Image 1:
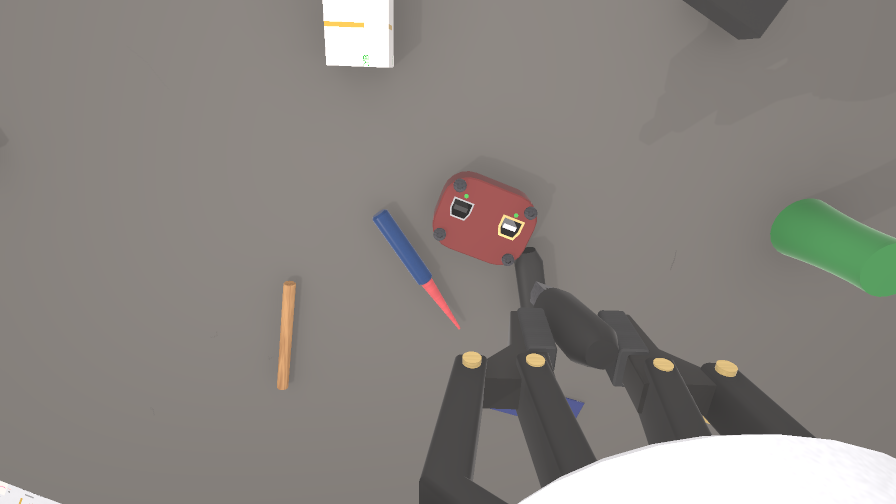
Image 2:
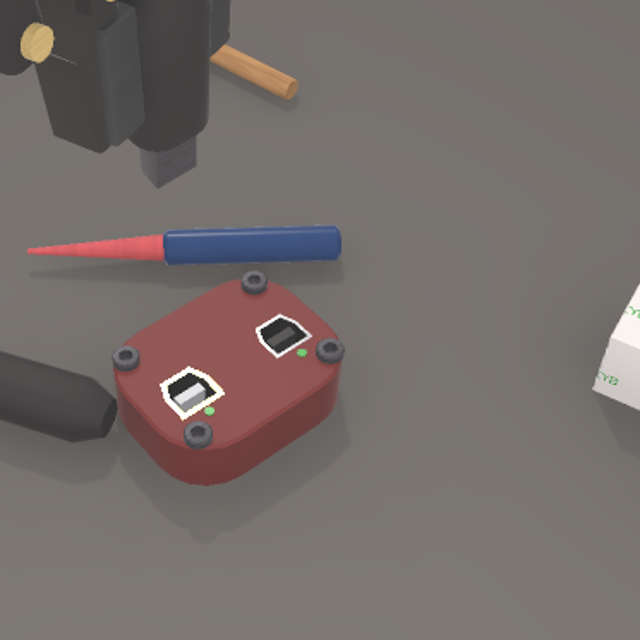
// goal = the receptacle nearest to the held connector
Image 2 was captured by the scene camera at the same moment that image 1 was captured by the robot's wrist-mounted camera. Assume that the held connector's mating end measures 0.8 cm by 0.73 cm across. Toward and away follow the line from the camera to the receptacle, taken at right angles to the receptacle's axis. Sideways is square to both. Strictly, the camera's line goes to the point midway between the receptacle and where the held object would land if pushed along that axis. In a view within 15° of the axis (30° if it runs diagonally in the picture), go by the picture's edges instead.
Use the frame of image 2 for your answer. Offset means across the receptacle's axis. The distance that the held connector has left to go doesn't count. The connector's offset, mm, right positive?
-2.4 mm
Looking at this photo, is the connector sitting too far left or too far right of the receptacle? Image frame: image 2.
It's sitting too far left.
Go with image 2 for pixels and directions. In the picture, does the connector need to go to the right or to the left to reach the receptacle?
It needs to go to the right.
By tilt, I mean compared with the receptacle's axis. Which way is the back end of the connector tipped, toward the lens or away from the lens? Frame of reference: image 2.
Toward the lens
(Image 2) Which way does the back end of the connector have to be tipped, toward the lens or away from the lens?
Away from the lens
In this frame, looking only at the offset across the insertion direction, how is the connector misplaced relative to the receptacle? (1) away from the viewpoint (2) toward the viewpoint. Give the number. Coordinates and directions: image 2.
2
